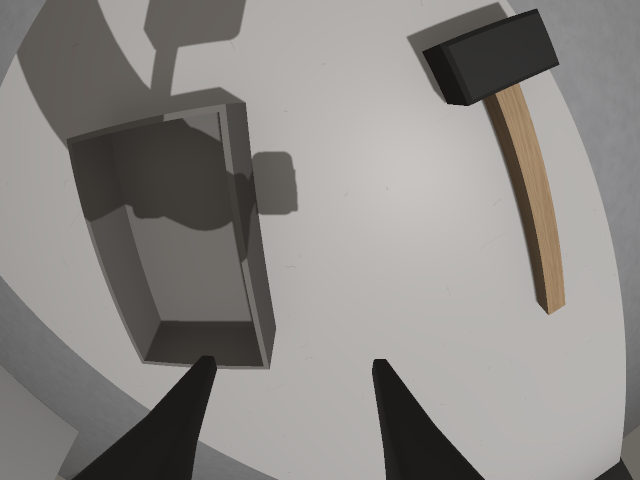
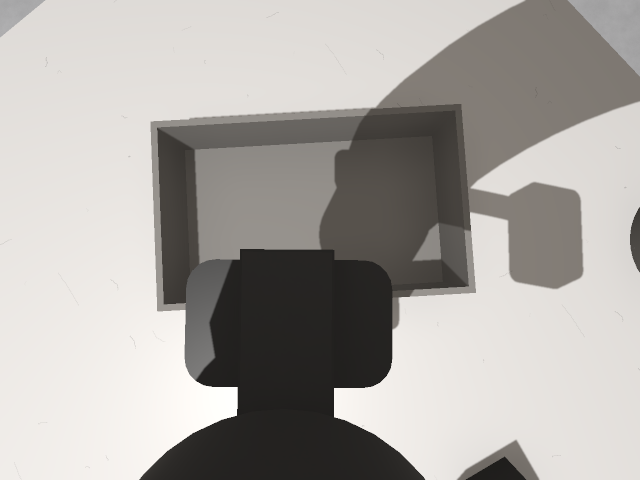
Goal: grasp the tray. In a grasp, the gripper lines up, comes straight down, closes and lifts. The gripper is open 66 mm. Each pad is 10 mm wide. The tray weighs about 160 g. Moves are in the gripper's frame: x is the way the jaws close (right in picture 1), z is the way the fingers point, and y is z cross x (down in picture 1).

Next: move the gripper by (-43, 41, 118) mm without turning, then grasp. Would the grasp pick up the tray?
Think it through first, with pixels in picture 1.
Open fingertips: (210, 289) and (291, 291)
Their height above the table: 15 mm
Way in: clear.
The fingers overlap it by 37 mm from their tips.
Width at the pads: 4 mm
Once gripped, the pads press on it head-on.
Weight: about 160 g
Center of mass: (183, 244), 71 mm horizontally from the middle of where it's gripped
The pads can hold that.
Answer: Yes

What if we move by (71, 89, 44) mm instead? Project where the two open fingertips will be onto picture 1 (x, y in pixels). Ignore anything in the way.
(357, 405) and (446, 398)

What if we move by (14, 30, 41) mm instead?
(266, 350) and (382, 349)

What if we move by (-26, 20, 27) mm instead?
(188, 349) and (310, 355)

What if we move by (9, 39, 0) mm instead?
(248, 416) and (381, 416)

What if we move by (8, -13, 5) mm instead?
(230, 333) and (392, 334)

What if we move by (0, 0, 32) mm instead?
(231, 316) and (363, 318)

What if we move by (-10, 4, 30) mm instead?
(212, 325) and (342, 328)

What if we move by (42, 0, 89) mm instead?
(315, 263) and (415, 263)
